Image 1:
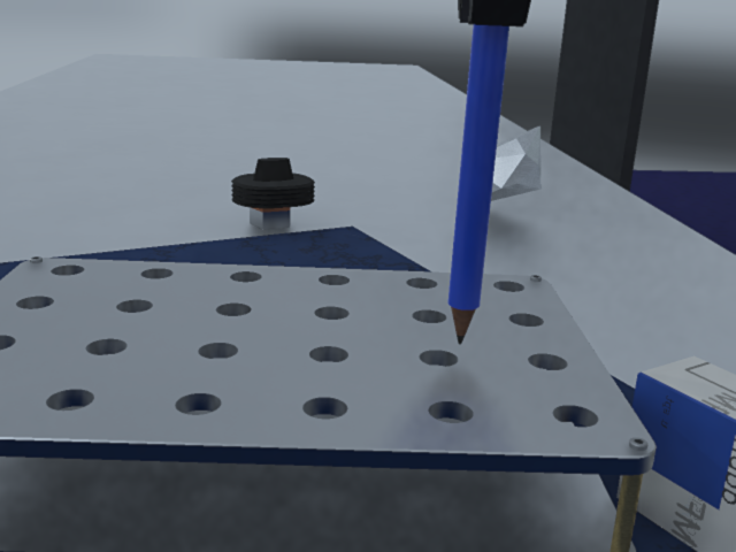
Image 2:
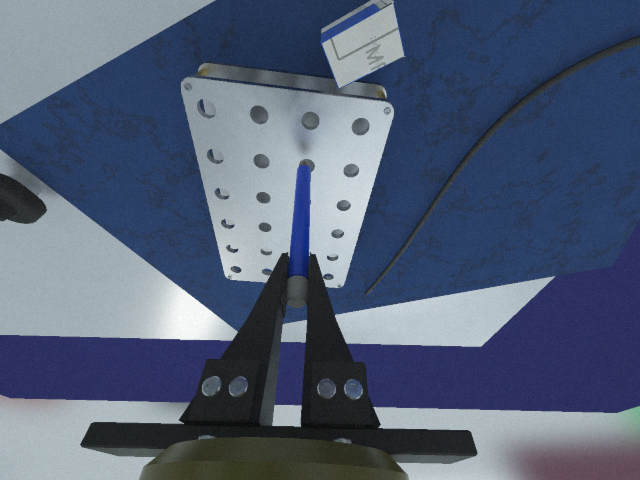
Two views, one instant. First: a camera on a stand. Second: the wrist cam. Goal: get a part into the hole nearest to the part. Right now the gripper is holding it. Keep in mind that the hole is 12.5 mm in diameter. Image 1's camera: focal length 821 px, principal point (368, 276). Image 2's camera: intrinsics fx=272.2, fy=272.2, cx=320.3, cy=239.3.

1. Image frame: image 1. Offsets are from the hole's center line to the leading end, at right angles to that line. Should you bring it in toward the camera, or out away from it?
In toward the camera

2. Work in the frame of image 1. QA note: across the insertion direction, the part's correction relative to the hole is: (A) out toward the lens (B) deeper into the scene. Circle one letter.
A

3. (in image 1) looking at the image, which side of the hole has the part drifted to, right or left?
right

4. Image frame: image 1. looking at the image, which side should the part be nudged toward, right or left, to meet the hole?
left

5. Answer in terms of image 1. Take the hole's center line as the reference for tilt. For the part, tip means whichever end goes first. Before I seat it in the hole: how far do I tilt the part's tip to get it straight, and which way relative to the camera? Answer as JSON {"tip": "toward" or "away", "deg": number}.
{"tip": "toward", "deg": 2}

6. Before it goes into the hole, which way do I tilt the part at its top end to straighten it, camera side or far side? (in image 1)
Far side
